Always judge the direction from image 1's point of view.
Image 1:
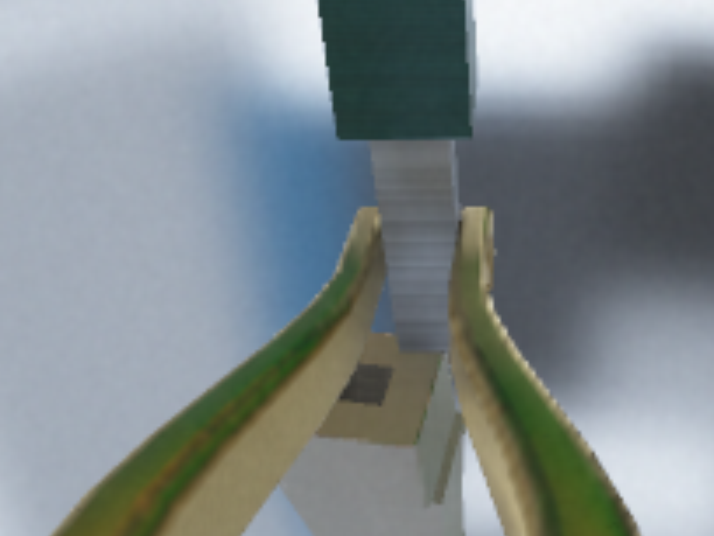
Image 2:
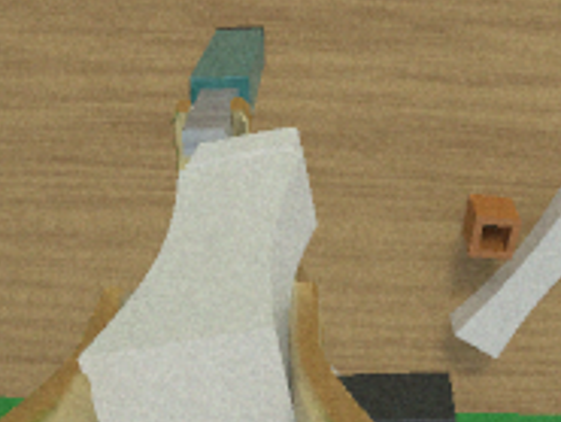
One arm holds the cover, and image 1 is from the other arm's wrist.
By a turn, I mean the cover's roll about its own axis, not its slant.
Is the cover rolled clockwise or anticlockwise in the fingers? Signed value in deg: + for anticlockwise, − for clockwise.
-9
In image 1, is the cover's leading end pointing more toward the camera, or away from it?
Toward
